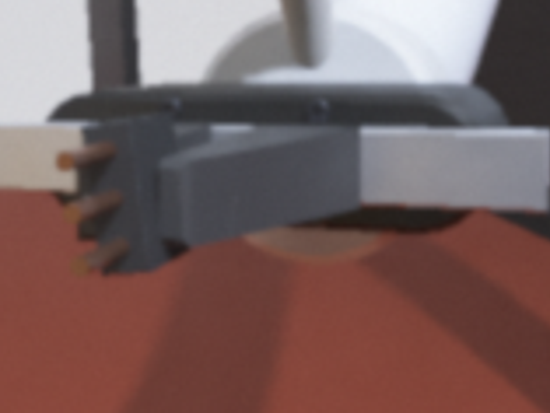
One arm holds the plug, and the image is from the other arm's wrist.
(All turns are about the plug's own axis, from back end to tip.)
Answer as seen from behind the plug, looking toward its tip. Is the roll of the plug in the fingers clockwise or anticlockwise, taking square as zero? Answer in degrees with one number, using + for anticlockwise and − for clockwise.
-7
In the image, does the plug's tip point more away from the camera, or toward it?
toward
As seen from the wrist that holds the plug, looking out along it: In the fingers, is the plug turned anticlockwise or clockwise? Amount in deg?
clockwise, 7°
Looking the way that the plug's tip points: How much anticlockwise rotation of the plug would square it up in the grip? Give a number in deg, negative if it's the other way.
7
